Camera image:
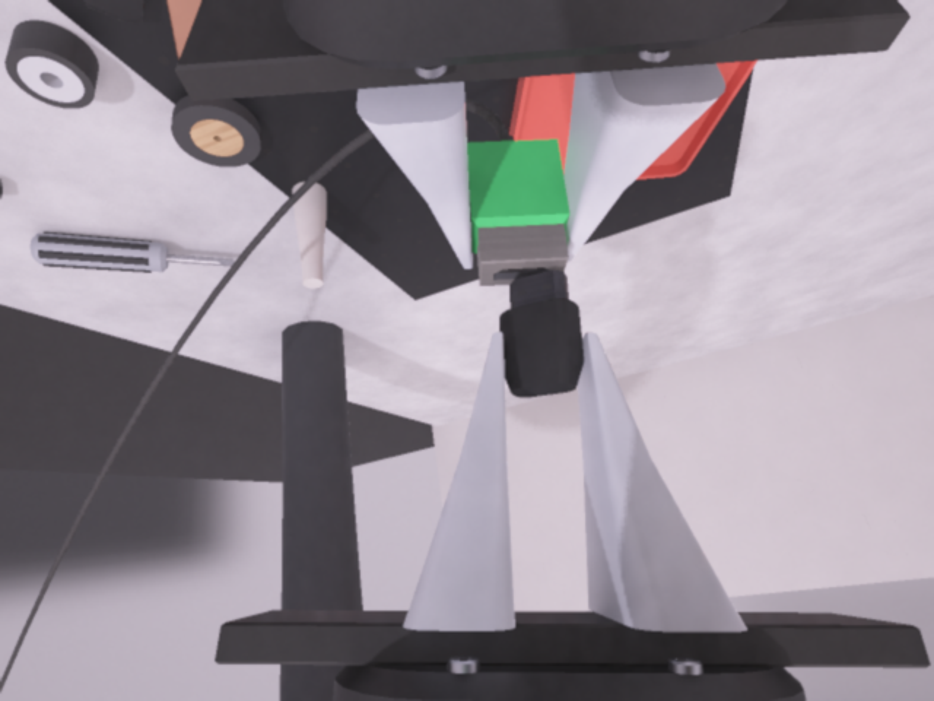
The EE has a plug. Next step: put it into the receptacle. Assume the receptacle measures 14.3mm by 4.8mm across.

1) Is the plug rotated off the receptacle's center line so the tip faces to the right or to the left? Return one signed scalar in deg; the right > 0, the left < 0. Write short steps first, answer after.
Tip at [536, 278]
20 mm back along its center line: [541, 354]
If it were straight, that would be at [546, 354]
The difference has a component of 5.0 px to the left
At about 4.46 px/mm, that's 5.0 / 4.46 = 1.1 mm
Its tail end leans asin(1.1 / 20) = 3° that way, so its tip points to the right
Final answer: +3
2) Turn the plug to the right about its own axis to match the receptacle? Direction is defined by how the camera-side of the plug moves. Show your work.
Across its tip, its midline runs from [509, 285] to [564, 271]
Matched to the receptacle, that would run from [507, 278] to [565, 278]
So it's rolled about 27° to the left
Final answer: Yes
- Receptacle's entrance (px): [522, 273]
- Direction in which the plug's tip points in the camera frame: [0.00, -0.92, 0.39]
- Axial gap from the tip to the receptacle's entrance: 1.6 mm
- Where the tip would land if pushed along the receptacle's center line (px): [535, 272]
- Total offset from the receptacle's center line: 3.2 mm
